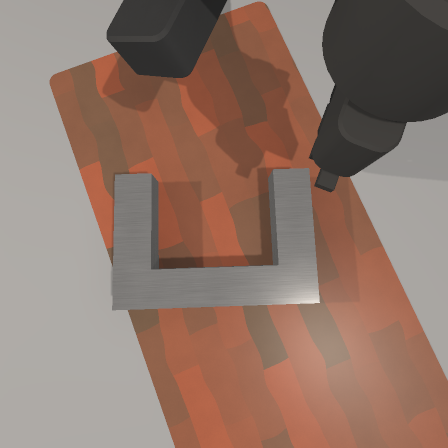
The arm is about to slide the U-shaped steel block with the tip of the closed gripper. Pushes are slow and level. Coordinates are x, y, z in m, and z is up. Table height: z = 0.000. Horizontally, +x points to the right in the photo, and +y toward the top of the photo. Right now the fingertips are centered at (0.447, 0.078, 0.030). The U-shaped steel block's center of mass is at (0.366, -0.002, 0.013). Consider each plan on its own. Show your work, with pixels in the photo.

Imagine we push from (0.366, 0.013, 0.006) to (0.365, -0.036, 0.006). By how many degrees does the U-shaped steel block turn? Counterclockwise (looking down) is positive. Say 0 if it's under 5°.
Center of mass: (215, 252)
Path: (214, 235) to (213, 293)
Looking along the push, its line passes 0.001 m right of the center of mass.
That leaves almost no lever to turn it.
Answer: 0

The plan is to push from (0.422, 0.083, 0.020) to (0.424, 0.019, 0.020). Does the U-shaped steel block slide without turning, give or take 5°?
Center of mass: (215, 252)
Path: (281, 150) to (286, 226)
Looking along the push, its line passes 0.058 m left of the center of mass.
Pushing on the left turns it clockwise.
Answer: No.

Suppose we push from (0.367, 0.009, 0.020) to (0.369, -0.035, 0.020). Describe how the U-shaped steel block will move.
Center of mass: (215, 252)
Path: (215, 238) to (217, 295)
Looking along the push, its line passes 0.001 m left of the center of mass.
That leaves almost no lever to turn it.
Answer: It slides along with almost no turn.

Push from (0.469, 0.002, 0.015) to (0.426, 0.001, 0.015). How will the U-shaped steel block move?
Center of mass: (215, 252)
Path: (341, 247) to (288, 249)
Looking along the push, its line passes 0.001 m right of the center of mass.
That leaves almost no lever to turn it.
Answer: It slides along with almost no turn.

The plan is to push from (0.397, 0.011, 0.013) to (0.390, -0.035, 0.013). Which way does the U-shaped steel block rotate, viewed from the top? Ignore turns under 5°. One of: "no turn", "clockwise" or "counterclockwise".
Center of mass: (215, 252)
Path: (252, 237) to (244, 294)
Looking along the push, its line passes 0.028 m left of the center of mass.
Pushing on the left turns it clockwise.
Answer: clockwise
